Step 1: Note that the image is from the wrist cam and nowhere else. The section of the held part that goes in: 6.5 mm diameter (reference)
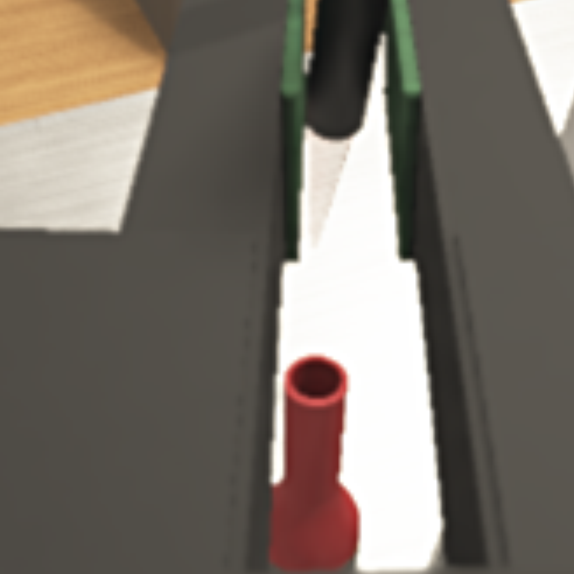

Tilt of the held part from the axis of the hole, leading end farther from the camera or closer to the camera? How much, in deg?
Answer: 13° farther
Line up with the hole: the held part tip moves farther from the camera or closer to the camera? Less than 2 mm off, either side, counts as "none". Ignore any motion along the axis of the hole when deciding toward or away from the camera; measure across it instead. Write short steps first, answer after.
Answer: Leading end at [313, 246], hole at [316, 379]
Gap along the axis ≈ 32.9 mm
Pushed straight in, it lands at [308, 374]
Its miss has a component of 4.3 px farther from the camera
Scale that way ≈ 4.34 px/mm
Offset = 4.3 / 4.34 = 1.0 mm
=> none
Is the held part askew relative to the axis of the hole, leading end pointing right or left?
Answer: left
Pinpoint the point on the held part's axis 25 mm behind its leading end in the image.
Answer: [328, 153]
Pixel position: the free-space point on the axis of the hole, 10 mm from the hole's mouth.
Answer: [318, 343]
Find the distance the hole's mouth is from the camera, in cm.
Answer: 20.3 cm
